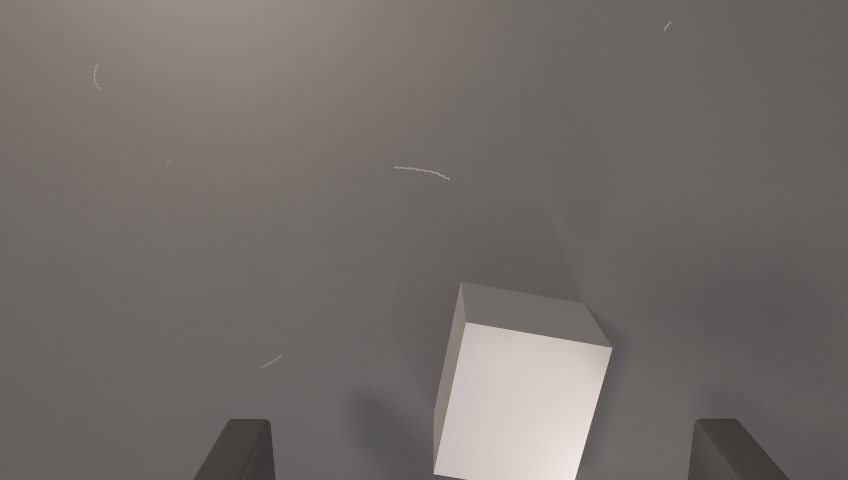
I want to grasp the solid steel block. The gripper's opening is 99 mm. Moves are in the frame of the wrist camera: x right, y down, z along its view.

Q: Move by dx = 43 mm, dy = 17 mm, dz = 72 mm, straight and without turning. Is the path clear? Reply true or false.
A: false
